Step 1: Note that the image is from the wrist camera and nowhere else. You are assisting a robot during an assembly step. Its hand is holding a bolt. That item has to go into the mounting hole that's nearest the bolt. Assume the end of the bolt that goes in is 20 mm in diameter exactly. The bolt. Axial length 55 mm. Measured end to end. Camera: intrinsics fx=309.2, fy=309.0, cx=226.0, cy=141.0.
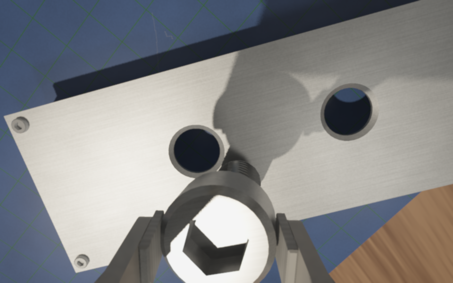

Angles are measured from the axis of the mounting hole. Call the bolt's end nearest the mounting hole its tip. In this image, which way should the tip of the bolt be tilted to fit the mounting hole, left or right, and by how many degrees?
Left, 9 degrees
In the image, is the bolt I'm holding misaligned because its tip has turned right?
Yes
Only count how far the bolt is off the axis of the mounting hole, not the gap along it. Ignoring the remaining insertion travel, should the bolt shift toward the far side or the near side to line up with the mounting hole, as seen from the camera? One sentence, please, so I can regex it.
It should shift toward the near side.
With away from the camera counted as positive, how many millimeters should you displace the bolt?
-9.8 mm
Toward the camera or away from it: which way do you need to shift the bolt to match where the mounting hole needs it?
Toward
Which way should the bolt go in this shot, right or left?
It should go left.
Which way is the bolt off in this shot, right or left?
It's off to the right.
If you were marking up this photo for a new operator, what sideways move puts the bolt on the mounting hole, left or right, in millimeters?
Left, 19.1 mm
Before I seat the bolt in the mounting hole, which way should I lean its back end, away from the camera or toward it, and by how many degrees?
Away from the camera, by 5 degrees.
